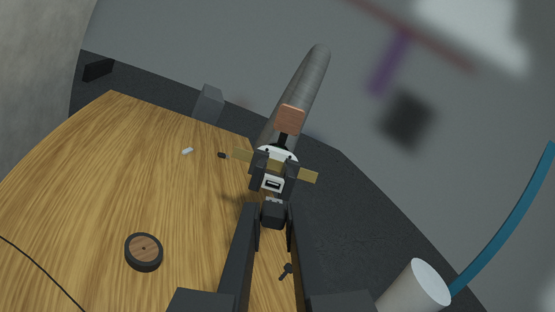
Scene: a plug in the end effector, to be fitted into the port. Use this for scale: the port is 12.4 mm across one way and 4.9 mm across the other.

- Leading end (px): (273, 200)
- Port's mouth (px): (272, 184)
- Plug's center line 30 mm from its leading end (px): (273, 221)
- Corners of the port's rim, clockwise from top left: (266, 179), (280, 184), (278, 189), (264, 185)
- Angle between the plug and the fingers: 0 degrees
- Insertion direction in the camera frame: [-0.04, -0.12, 0.99]
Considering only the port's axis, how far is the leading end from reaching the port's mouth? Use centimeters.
Hard to tell from nearly end-on: probably 2.40 to 4.30 cm. A side view would help.
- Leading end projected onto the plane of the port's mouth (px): (272, 189)
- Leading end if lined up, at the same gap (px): (273, 194)
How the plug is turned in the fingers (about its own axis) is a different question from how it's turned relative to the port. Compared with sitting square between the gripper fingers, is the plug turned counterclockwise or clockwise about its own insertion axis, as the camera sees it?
Clockwise
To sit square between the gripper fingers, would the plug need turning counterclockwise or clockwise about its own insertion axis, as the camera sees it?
Counterclockwise
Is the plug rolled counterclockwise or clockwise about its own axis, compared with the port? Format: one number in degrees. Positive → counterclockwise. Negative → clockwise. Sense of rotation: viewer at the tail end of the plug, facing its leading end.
3
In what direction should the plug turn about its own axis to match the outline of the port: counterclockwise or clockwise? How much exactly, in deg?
Clockwise, 3 degrees
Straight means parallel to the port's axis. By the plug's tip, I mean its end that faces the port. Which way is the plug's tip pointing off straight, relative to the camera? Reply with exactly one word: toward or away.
toward
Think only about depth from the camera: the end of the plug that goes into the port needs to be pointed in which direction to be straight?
Away from the camera
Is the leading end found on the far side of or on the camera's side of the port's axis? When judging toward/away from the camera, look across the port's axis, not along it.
Far side
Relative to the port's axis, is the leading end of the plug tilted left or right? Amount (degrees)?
Right, 2 degrees
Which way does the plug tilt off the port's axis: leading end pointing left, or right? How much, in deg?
Right, 2 degrees
